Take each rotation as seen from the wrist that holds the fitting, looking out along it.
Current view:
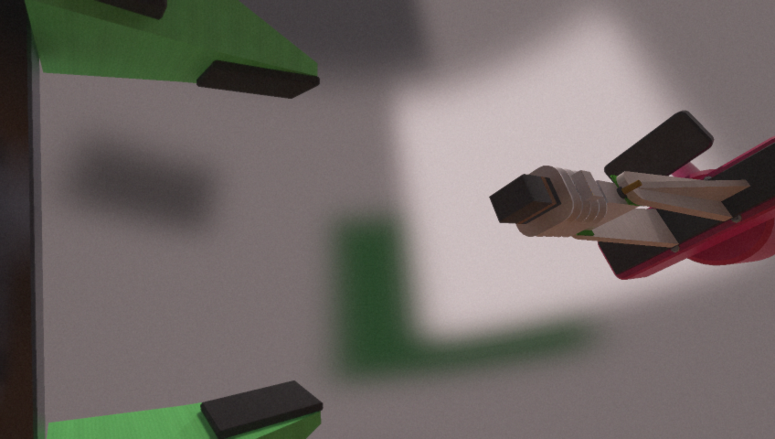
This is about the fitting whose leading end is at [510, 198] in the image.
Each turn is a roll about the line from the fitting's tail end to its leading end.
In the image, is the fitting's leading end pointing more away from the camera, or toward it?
toward
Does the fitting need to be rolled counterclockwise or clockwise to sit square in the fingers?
clockwise
